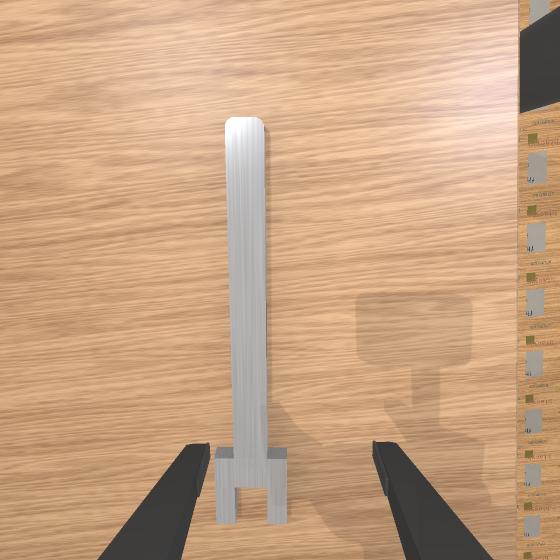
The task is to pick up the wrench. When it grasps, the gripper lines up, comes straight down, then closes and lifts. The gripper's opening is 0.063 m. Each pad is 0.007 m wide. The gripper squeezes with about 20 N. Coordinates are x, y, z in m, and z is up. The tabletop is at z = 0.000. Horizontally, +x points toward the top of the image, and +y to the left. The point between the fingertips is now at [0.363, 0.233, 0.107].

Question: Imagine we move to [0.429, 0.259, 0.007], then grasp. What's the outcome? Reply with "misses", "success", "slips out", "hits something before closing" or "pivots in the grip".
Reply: pivots in the grip

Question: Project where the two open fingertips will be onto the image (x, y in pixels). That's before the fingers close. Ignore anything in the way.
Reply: [191, 245] and [299, 243]

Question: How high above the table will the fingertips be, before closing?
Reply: 0.007 m
